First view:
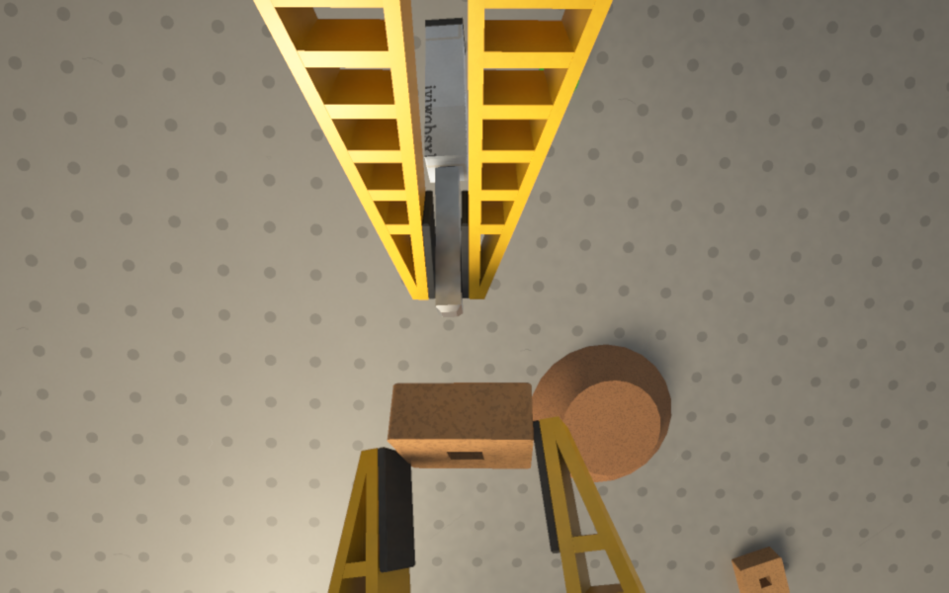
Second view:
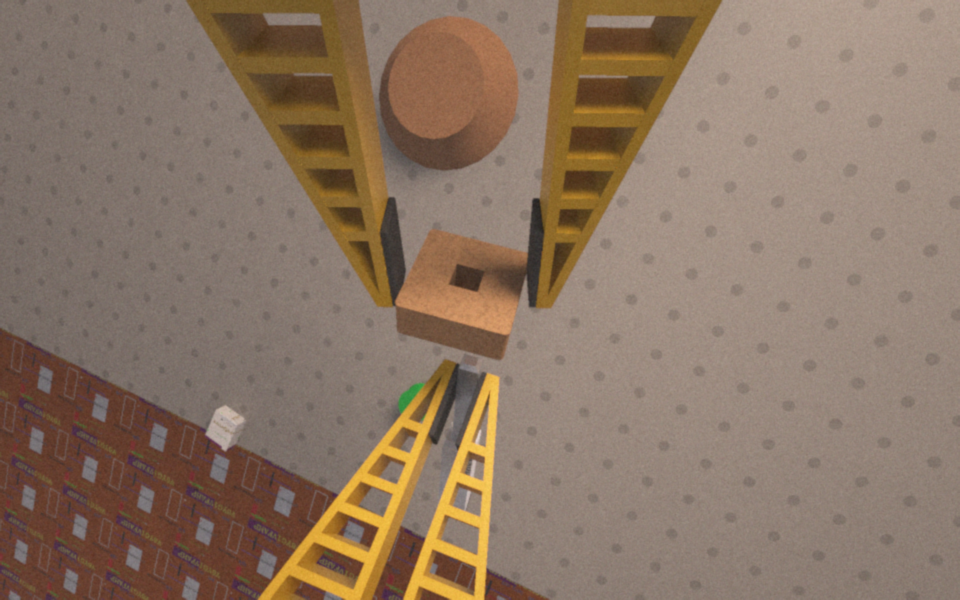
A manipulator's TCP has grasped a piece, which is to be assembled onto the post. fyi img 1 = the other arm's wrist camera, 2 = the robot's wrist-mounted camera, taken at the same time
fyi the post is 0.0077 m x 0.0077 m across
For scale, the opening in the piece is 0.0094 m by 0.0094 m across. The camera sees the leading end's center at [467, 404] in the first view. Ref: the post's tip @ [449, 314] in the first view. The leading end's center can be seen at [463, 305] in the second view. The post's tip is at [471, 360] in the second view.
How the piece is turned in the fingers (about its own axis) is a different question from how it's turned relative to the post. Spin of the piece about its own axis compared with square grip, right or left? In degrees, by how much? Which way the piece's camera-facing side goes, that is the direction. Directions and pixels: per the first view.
14° right

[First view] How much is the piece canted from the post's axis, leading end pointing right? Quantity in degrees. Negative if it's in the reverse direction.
3

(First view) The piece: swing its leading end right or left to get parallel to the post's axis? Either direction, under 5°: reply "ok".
ok

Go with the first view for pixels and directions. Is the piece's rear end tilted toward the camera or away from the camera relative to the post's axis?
Toward

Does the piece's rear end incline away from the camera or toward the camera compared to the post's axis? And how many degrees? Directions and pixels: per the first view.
7° toward

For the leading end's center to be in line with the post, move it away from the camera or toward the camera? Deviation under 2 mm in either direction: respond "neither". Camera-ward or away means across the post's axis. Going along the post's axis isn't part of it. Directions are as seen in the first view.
neither

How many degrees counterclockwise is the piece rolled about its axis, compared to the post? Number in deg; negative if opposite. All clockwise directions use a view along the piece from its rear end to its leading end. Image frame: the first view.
2

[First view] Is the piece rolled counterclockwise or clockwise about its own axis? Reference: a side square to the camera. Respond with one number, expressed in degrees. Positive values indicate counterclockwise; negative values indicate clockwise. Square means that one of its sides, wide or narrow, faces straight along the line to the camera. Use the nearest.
6

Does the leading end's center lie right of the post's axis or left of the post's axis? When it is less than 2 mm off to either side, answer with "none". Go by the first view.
Right
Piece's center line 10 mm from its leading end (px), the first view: [466, 439]
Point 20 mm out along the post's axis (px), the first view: [450, 379]
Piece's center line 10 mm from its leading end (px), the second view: [465, 286]
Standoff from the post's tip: 0.0273 m
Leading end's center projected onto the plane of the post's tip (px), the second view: [458, 358]
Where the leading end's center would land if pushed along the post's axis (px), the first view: [465, 313]
